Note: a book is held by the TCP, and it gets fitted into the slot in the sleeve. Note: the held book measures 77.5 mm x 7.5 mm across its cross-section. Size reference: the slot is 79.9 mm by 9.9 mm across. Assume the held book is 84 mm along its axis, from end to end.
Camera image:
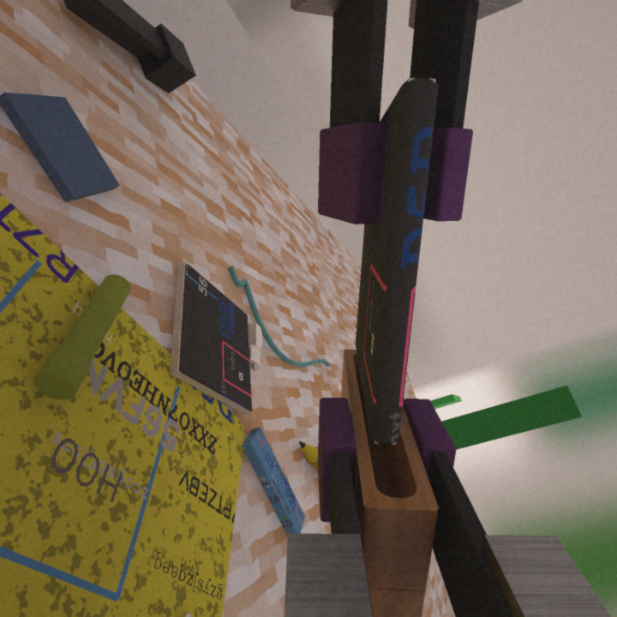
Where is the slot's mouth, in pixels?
[376, 405]

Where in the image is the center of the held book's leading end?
[371, 382]

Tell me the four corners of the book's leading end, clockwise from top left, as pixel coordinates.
[356, 344], [370, 345], [396, 444], [373, 443]

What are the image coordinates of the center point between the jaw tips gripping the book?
[386, 217]

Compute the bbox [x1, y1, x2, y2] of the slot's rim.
[353, 353, 414, 496]

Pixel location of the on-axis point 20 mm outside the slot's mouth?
[381, 348]

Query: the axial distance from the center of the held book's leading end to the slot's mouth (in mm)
3.1 mm

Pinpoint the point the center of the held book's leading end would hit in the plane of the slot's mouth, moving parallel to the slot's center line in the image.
[371, 390]

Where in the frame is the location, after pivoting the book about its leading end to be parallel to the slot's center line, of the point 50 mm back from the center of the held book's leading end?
[382, 235]

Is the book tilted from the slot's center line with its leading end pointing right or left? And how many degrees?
left, 1°

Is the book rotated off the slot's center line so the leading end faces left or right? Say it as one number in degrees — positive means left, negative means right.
1

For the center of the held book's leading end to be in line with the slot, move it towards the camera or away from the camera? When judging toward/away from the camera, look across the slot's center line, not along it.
towards

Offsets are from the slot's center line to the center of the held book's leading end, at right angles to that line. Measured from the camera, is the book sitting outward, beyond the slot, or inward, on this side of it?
Outward

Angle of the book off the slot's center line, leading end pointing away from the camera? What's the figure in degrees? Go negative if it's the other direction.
-4

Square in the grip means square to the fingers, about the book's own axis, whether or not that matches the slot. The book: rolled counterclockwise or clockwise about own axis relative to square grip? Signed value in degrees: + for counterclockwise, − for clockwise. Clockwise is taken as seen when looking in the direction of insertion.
-24

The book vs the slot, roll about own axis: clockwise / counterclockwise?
clockwise

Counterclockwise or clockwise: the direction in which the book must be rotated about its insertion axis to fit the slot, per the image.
counterclockwise
